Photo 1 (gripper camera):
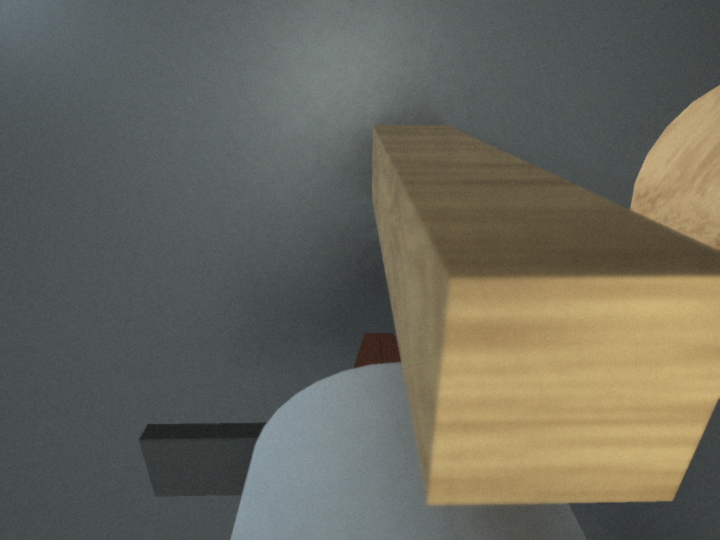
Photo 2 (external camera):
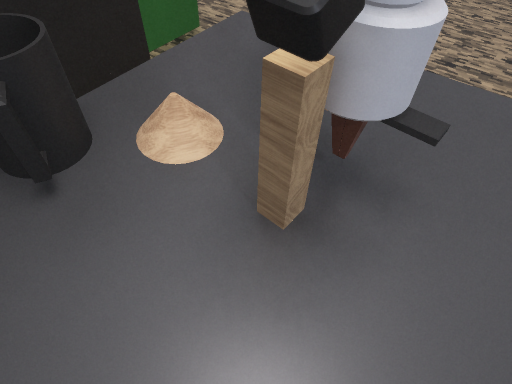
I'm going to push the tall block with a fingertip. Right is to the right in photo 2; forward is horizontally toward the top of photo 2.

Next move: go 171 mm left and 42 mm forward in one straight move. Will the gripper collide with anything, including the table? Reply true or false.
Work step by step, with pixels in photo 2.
Path of the gripper's tip: (339, 154) to (140, 119)
Height above the table: 24 mm to 24 mm
After 30 mm, the body of the gripper hits the tall block at (290, 74).
Answer: true
